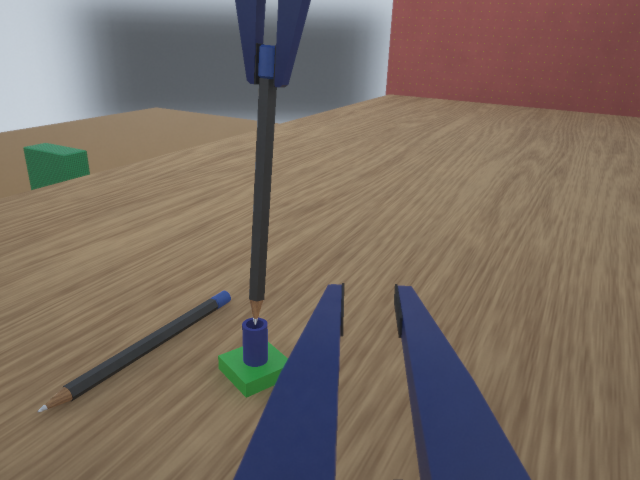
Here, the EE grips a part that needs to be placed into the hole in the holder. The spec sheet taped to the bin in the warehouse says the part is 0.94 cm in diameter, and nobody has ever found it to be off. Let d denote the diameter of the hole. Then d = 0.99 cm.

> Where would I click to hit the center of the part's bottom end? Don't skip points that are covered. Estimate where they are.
(255, 324)
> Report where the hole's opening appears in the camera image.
(254, 324)
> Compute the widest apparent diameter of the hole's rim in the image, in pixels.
18 px
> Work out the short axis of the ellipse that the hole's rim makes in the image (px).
9 px
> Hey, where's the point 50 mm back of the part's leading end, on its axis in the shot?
(259, 238)
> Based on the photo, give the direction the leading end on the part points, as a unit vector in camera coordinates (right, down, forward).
[-0.09, 0.94, 0.34]
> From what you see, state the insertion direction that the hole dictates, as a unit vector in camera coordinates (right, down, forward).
[-0.03, 0.92, 0.38]
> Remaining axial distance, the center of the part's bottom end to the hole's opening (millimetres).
2 mm
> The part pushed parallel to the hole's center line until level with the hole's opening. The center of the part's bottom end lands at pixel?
(255, 327)
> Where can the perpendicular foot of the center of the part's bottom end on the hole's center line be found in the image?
(254, 320)
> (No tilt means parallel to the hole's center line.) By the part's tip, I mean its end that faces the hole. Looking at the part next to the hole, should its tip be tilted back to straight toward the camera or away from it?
Its tip should be tilted back away from the camera.
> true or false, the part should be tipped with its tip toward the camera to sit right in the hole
false
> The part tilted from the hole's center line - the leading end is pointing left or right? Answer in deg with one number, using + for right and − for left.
-4
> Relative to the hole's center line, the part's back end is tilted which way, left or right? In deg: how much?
Right, 4°
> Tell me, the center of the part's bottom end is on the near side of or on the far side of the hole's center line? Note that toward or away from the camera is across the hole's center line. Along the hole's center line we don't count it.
Near side
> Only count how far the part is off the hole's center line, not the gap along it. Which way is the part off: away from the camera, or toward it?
toward
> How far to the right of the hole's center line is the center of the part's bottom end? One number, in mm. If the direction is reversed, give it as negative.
0
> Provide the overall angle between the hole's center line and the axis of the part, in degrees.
4°
